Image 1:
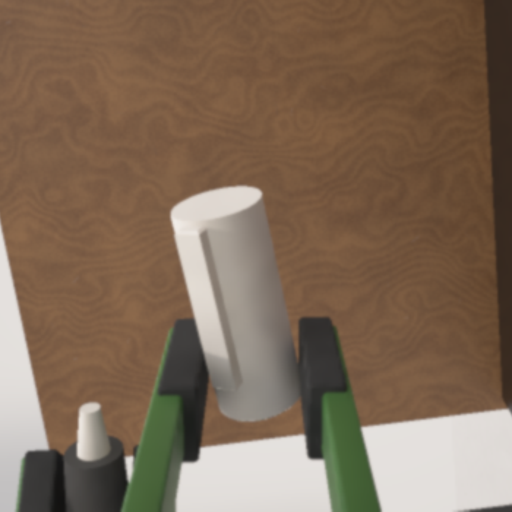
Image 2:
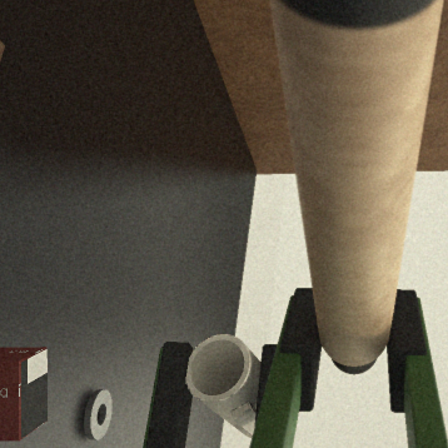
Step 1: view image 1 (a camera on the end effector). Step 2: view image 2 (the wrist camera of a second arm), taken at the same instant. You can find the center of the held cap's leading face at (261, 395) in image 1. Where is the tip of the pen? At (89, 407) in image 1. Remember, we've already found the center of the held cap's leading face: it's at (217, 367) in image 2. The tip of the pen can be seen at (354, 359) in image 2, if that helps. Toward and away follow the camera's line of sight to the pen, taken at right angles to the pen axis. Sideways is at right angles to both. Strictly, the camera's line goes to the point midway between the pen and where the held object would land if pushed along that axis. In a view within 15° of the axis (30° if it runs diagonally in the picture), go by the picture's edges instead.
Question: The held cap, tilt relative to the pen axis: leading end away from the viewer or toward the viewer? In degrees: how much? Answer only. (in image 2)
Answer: Away, 7 deg
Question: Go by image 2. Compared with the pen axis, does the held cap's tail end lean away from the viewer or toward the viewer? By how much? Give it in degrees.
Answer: Toward, 7 deg
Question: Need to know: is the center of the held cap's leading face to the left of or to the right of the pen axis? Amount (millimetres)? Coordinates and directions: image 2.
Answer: Left, 31 mm
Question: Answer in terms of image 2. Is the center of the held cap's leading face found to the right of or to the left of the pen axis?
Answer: Left
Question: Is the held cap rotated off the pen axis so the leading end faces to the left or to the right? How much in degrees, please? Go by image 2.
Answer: Left, 7 deg
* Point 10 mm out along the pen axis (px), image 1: (85, 359)
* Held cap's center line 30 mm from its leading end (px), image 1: (227, 252)
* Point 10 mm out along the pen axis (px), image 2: (354, 369)
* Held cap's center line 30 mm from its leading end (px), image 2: (252, 400)
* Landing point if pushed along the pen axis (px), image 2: (216, 365)
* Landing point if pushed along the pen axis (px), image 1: (261, 403)
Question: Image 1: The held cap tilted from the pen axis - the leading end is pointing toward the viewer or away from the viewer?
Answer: Away
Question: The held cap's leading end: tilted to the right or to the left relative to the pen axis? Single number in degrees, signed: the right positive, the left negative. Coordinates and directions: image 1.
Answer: 10
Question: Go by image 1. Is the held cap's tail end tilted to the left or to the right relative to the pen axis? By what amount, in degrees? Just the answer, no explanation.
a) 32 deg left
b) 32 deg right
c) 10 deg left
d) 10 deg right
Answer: c
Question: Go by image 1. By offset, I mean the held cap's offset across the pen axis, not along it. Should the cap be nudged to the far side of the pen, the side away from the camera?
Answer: Yes
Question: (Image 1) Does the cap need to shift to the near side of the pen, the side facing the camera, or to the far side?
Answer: far
